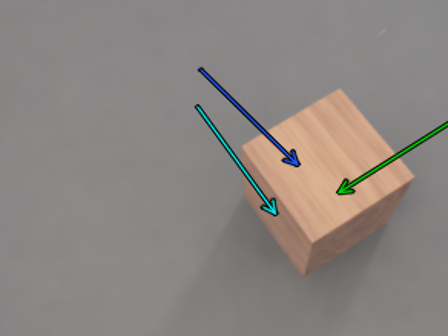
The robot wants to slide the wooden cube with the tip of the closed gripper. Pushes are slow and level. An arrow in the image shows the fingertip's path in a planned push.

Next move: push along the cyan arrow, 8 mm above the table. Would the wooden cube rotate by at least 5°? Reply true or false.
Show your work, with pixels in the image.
The push goes from (197, 106) to (275, 213).
In the image, it goes mostly down.
The center of mass is at (320, 186). Projected to the push's height, it's at (317, 199).
The push's line passes left of the center of mass.
Pushing down, left of the center of mass, turns it counterclockwise.
Answer: true
